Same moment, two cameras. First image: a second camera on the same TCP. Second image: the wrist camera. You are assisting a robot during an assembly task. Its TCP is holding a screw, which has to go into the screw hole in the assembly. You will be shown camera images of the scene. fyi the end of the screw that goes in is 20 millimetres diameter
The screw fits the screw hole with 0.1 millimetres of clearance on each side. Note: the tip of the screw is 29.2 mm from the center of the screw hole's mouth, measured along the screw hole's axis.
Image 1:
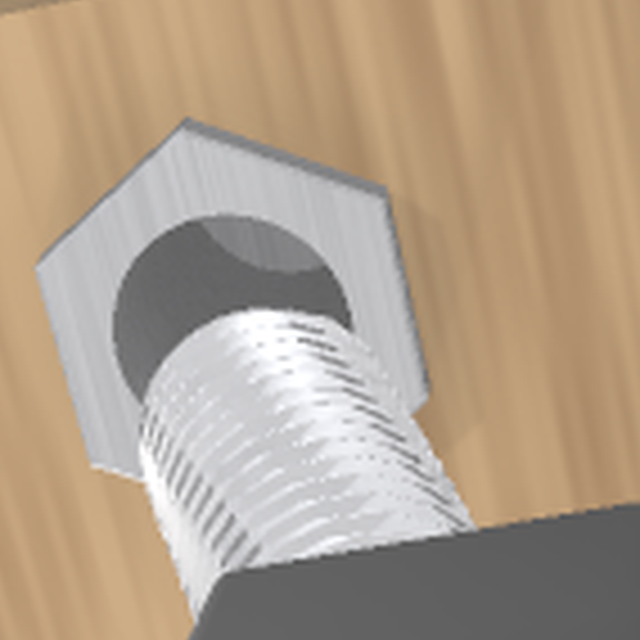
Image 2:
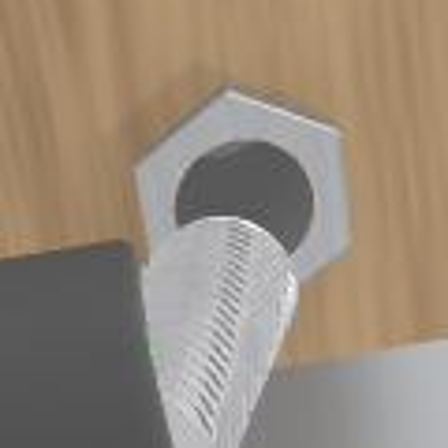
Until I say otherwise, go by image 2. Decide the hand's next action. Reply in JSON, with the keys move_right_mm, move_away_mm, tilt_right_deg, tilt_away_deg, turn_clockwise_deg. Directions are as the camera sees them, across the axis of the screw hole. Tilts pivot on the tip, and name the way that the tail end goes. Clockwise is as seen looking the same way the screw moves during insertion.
{"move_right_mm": 5.1, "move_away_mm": 0.3, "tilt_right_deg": 12, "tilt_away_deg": 7, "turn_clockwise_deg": 0}
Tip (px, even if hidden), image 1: [266, 431]
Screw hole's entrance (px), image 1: [233, 336]
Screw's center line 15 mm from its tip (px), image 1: [302, 507]
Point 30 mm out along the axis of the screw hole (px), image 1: [198, 448]
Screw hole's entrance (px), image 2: [244, 208]
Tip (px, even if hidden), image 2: [223, 288]
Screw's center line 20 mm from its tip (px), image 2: [196, 336]
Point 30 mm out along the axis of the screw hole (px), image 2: [263, 282]
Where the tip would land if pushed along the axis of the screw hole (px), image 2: [209, 215]
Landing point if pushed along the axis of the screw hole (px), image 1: [292, 323]
